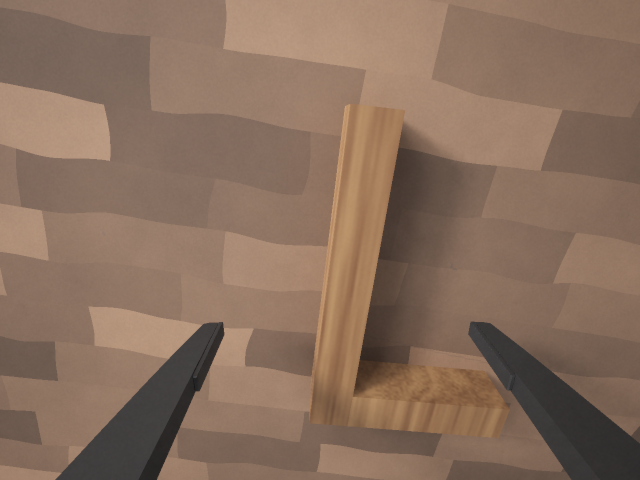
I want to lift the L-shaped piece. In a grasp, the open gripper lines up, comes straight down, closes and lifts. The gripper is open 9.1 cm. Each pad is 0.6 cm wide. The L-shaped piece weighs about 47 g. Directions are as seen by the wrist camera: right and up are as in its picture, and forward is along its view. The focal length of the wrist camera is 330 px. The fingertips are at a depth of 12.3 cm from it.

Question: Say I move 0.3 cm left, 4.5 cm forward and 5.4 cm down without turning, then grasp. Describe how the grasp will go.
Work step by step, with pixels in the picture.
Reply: Open fingertips: (243, 410) and (423, 409)
Their height above the table: 0.4 cm
Way in: clear.
Between the pads: nothing. They close 0.4 cm to the side of it.
Answer: The fingers miss it, and close on air.
